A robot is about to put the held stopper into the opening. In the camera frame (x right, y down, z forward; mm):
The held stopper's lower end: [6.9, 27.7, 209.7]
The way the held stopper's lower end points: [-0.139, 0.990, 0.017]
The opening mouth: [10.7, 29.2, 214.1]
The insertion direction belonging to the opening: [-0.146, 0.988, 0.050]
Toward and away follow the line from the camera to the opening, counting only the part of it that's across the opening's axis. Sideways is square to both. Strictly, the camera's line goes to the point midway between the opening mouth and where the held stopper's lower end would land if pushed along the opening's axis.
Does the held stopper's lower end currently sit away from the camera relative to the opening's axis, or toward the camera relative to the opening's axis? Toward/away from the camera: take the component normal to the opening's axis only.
toward

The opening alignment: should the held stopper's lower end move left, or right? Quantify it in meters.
0.004 m right

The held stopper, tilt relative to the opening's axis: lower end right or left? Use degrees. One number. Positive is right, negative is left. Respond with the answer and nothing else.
0.5

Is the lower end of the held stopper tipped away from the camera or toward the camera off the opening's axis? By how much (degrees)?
1.9 degrees toward
